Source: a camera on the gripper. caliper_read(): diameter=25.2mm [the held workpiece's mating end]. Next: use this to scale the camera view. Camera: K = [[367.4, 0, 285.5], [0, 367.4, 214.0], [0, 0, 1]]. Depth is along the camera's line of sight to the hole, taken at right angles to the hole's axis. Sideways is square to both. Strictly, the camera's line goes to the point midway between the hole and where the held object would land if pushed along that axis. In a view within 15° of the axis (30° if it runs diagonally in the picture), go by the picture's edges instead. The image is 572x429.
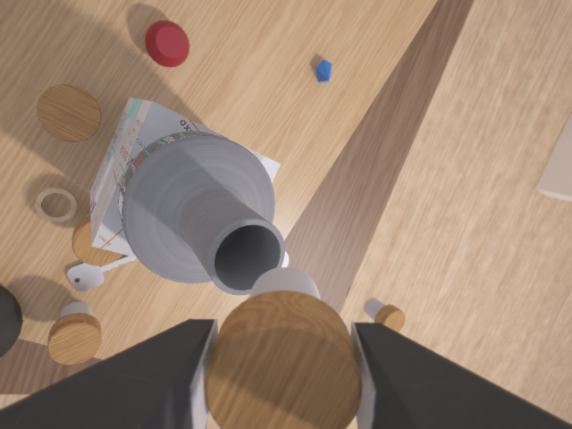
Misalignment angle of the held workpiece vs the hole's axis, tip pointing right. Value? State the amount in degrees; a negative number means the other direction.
19
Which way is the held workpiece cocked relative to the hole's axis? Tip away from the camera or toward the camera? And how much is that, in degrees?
20° away
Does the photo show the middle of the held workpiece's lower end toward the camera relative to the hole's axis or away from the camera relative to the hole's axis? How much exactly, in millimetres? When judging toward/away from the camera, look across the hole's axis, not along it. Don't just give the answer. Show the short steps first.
Tip at (284, 298), hole at (248, 258)
Gap along the axis ≈ 19.3 mm
Pushed straight in, it lands at (261, 274)
Its miss has a component of 20.5 px away from the camera
Scale that way ≈ 2.23 px/mm
Offset = 20.5 / 2.23 = 9.2 mm
So: 9.2 mm away
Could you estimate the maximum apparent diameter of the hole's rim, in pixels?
71
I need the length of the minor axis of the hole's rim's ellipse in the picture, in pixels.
59
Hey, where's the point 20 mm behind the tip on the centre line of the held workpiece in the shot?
(284, 333)
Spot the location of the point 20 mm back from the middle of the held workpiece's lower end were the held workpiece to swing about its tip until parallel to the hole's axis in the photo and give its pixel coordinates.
(316, 332)
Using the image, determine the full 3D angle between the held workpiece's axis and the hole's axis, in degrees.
28
